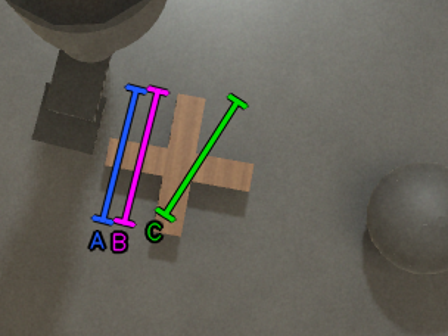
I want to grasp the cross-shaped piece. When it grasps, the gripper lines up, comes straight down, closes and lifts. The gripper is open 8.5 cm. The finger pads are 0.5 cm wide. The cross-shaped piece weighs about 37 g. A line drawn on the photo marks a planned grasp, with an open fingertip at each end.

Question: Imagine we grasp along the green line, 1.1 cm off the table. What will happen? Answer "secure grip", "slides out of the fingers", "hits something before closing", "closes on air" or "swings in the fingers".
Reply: hits something before closing
